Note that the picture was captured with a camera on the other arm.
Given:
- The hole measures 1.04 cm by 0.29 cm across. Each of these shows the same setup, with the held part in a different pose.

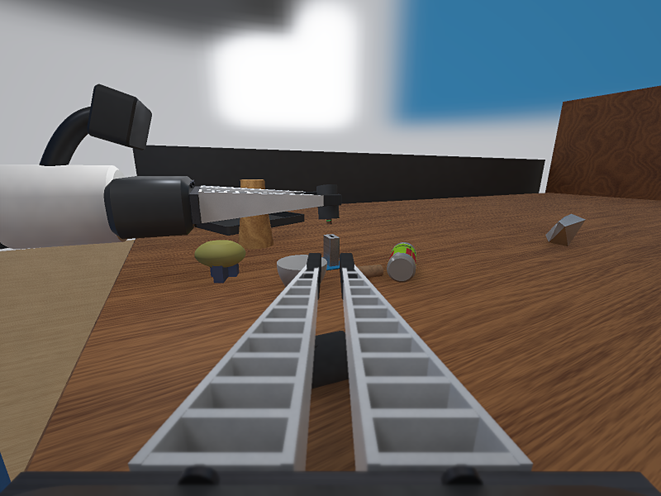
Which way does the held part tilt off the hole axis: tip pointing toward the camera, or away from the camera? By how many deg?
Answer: Toward, 9°

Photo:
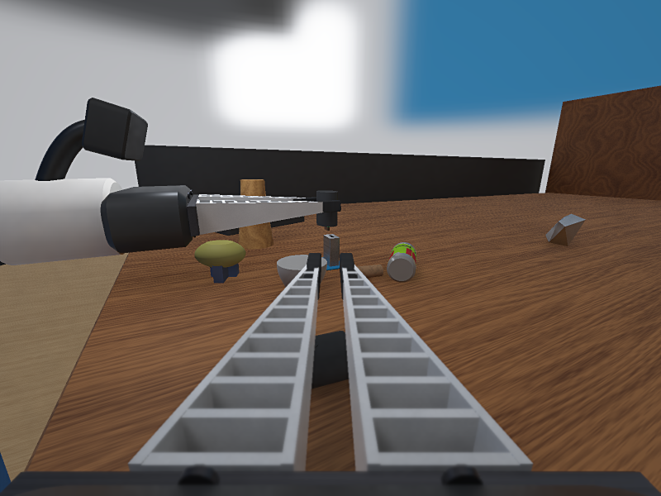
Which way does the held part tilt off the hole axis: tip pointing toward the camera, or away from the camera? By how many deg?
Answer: 0°

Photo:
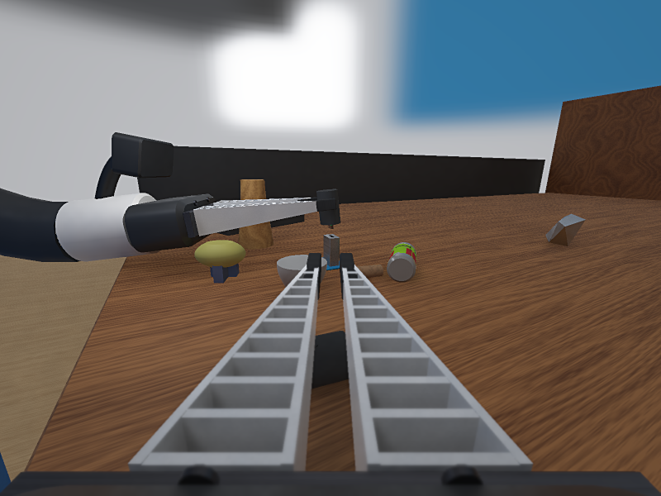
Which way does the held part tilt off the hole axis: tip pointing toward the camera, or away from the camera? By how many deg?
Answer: 0°

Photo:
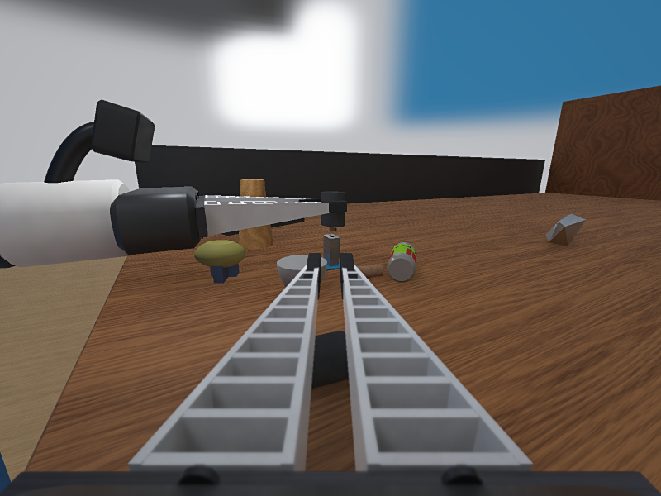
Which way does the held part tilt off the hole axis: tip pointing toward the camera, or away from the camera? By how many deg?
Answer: Toward, 2°
